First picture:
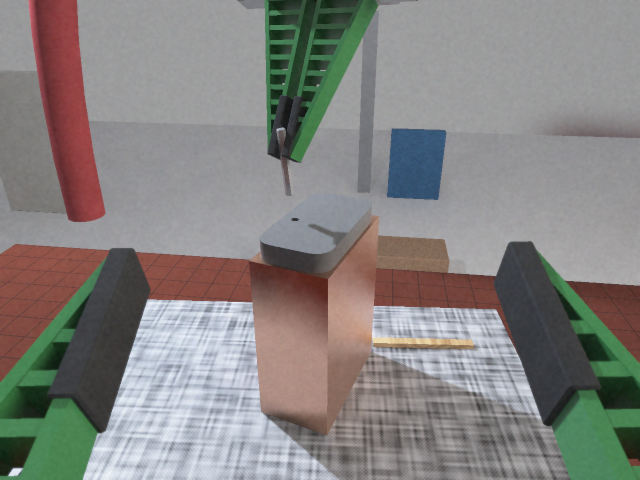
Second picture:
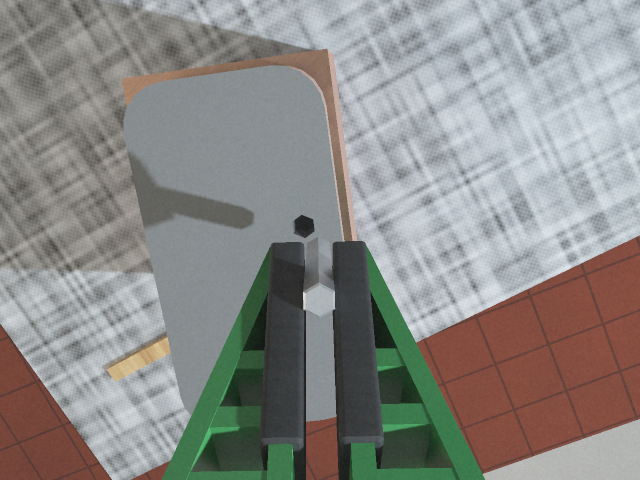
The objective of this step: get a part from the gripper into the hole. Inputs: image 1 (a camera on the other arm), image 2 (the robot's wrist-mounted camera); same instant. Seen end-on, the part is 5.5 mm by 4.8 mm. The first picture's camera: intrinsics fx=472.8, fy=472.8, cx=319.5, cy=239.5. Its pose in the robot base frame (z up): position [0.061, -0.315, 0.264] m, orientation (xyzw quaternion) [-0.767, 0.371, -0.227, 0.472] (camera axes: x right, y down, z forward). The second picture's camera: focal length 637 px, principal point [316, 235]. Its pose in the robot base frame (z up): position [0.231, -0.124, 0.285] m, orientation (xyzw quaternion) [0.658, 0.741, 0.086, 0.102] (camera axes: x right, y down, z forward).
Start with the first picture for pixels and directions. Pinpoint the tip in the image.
[289, 194]

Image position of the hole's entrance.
[294, 219]

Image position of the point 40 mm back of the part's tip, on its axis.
[281, 133]

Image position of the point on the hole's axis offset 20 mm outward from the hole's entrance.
[294, 190]

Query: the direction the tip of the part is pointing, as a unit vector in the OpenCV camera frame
[0.09, 0.86, 0.51]

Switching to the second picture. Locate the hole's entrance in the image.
[303, 226]

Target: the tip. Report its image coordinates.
[318, 248]

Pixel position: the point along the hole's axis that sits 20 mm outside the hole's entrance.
[297, 250]

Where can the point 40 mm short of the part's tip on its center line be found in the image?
[319, 295]

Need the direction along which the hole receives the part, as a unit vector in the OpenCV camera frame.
[0.04, -0.26, 0.96]

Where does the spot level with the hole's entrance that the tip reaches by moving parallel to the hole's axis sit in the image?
[320, 230]

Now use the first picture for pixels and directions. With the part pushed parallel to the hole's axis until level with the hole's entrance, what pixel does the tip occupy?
[290, 217]

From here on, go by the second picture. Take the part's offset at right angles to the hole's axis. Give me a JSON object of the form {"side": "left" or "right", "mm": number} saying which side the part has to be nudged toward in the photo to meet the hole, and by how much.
{"side": "left", "mm": 4}

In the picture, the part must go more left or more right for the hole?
More left

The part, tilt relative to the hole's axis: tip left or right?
left

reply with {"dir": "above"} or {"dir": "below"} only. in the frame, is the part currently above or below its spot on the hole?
{"dir": "below"}

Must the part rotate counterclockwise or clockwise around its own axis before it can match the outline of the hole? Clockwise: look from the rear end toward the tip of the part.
counterclockwise

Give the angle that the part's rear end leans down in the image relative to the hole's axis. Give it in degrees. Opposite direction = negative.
-6

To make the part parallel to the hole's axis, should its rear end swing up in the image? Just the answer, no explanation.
no

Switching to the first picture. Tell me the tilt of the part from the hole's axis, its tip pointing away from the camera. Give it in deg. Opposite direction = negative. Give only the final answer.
4

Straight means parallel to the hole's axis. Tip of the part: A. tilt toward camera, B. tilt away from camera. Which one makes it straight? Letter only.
A
